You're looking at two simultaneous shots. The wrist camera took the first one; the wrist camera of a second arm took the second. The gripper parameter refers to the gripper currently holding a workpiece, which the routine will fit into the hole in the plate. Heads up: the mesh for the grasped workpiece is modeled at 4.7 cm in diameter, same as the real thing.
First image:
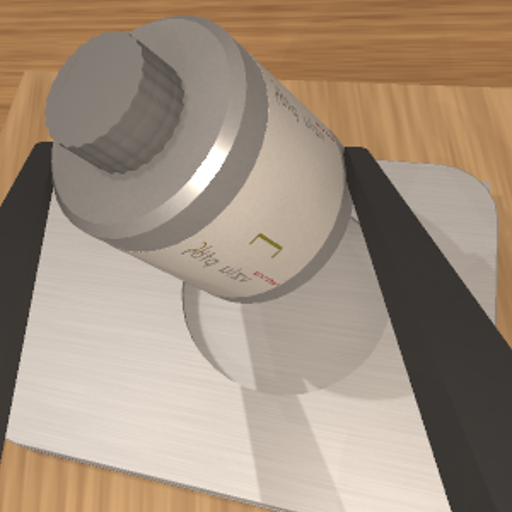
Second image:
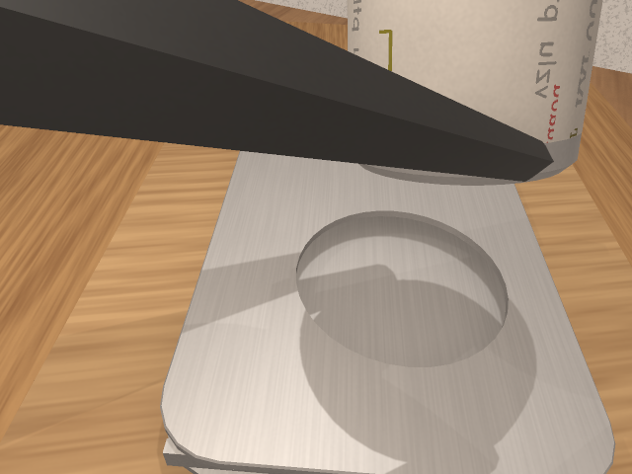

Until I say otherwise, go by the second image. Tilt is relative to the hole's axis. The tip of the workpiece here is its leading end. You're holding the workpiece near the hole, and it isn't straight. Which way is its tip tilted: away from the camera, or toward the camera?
toward
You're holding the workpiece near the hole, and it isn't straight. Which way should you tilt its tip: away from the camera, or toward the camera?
away
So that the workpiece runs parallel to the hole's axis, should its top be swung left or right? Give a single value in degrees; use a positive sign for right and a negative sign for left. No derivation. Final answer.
11
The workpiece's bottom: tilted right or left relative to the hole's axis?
Right
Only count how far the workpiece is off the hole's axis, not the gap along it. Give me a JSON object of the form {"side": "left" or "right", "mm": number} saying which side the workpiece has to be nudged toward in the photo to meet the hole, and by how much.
{"side": "left", "mm": 5.9}
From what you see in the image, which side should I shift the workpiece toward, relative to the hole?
The left
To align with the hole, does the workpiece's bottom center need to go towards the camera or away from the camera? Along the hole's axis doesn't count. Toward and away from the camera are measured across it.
Towards
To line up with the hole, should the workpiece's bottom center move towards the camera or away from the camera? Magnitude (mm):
Towards, 2.2 mm
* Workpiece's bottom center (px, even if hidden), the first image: (262, 206)
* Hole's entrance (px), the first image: (282, 287)
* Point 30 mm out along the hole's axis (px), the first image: (265, 244)
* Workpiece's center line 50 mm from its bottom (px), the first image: (128, 112)
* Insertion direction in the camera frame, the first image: [0.27, 0.51, 0.81]
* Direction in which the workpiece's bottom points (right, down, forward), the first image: [0.61, 0.42, 0.68]
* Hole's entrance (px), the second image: (400, 276)
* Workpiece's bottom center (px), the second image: (456, 159)
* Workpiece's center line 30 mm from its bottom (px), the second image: (466, 9)
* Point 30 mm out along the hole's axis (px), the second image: (421, 186)
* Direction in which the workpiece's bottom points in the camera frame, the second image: [0.03, 0.93, 0.36]
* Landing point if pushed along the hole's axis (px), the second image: (423, 276)
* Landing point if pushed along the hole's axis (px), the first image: (283, 265)
